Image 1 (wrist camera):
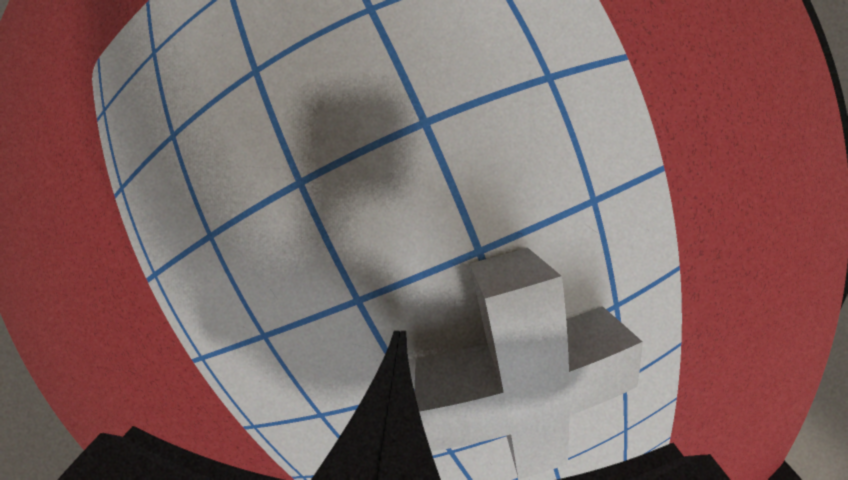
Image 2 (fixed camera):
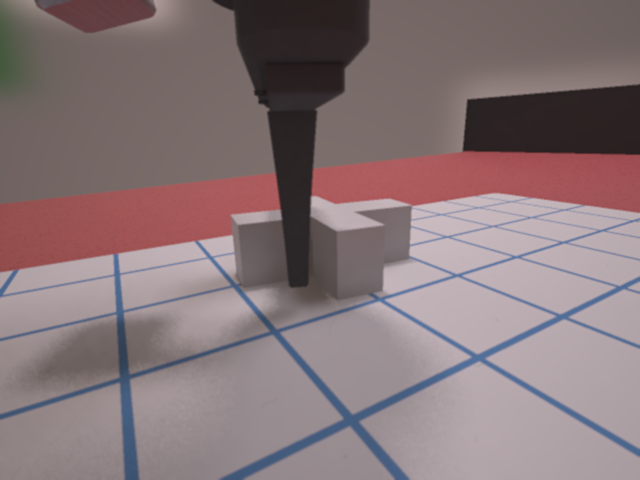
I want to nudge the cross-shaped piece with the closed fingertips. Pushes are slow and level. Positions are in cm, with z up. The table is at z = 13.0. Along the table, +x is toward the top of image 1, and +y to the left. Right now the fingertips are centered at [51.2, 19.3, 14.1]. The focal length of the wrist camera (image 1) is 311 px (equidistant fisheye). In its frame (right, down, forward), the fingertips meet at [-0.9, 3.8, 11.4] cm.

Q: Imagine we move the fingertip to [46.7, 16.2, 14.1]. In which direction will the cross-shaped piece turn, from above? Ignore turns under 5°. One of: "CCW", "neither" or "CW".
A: CCW

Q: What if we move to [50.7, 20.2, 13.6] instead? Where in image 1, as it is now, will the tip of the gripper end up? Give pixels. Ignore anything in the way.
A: [378, 340]

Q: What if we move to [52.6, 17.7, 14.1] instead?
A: [443, 306]

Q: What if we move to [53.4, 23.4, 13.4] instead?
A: [298, 276]
